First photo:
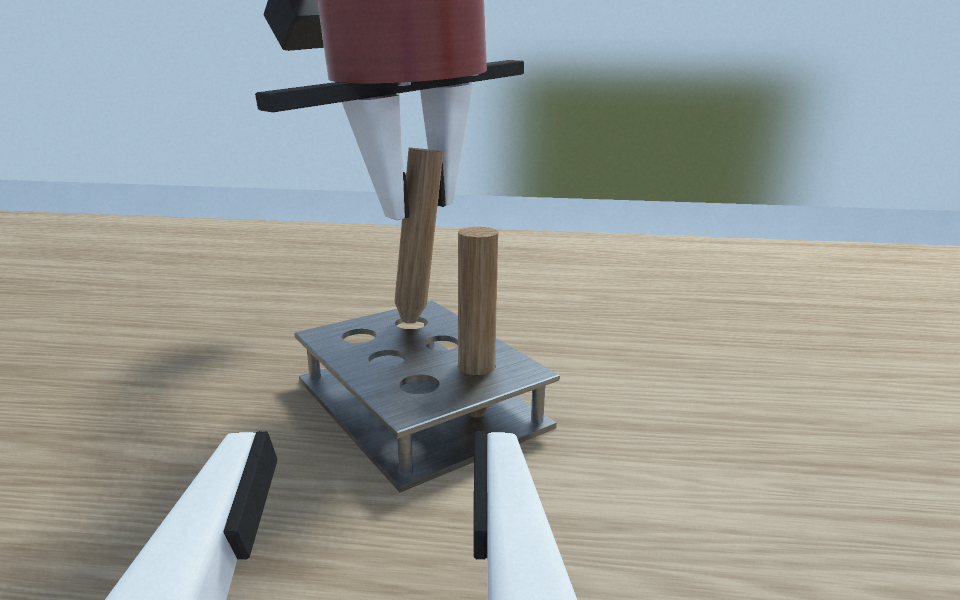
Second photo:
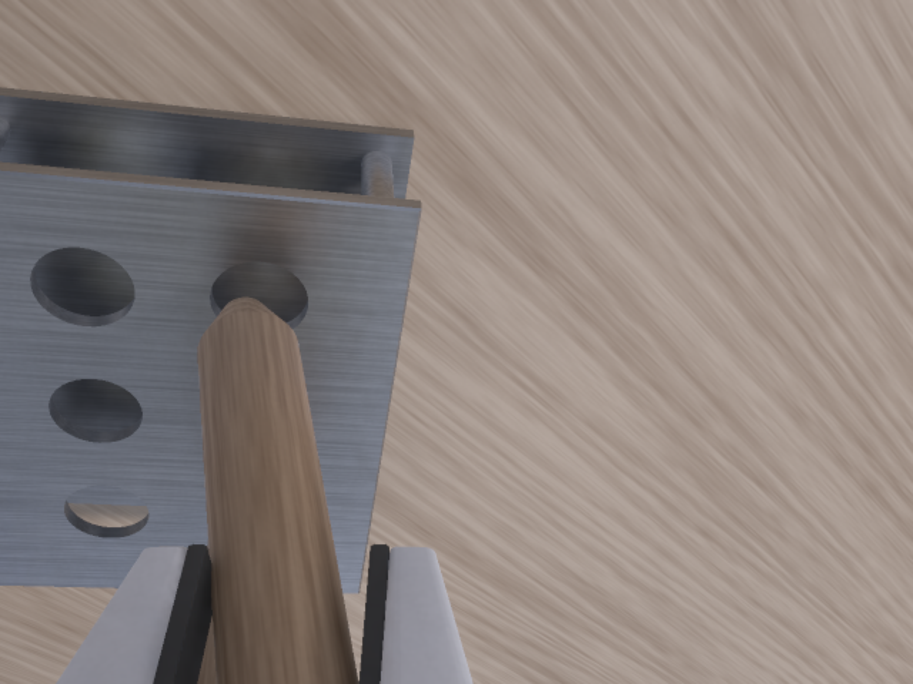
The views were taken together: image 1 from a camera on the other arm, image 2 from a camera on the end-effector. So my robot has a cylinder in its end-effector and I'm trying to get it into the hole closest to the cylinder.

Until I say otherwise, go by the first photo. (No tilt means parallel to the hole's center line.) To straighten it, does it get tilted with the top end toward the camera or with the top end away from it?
Top toward
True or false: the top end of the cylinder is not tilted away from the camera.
False
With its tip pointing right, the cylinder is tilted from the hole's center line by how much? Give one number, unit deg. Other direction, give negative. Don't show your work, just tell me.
-7
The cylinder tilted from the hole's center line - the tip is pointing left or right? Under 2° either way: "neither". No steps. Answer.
Left
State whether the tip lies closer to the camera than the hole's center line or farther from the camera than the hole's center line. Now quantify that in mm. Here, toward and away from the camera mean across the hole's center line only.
2.3 mm closer
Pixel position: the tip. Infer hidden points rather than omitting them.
[408, 321]
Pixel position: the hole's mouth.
[411, 322]
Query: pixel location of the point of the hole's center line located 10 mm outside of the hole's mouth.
[410, 302]
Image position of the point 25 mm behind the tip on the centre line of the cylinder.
[414, 267]
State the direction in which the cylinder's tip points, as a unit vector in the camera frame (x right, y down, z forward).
[-0.12, 0.96, 0.27]
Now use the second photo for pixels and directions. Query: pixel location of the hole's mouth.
[259, 301]
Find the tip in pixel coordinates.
[244, 314]
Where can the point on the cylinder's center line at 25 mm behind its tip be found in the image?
[258, 430]
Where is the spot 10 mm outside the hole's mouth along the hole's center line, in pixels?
[254, 343]
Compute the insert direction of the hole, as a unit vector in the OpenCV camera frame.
[-0.08, -0.65, 0.76]
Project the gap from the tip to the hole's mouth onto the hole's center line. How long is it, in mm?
1.6 mm
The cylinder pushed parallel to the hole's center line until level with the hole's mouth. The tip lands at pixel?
[245, 307]
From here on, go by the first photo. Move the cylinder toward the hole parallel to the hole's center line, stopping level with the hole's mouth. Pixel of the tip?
[409, 324]
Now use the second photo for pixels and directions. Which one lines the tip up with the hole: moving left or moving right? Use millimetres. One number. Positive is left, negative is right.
-2.0
